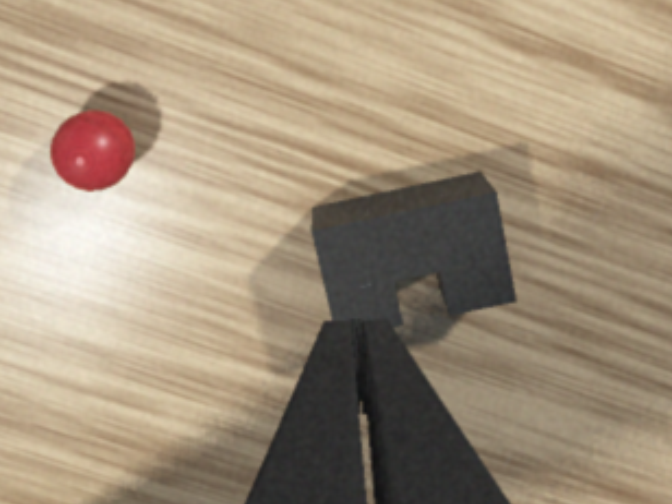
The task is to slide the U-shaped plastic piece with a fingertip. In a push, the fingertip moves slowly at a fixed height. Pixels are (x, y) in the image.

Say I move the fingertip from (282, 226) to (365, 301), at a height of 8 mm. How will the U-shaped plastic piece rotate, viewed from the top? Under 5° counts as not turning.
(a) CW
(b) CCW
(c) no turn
b
